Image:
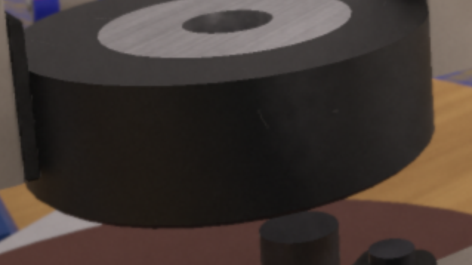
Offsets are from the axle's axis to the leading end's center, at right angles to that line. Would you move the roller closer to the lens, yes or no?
Yes
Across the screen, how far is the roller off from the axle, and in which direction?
6.7 mm to the left
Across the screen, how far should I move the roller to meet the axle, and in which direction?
6.7 mm to the right
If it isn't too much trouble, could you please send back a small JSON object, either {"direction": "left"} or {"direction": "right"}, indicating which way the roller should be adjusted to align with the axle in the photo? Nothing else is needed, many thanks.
{"direction": "right"}
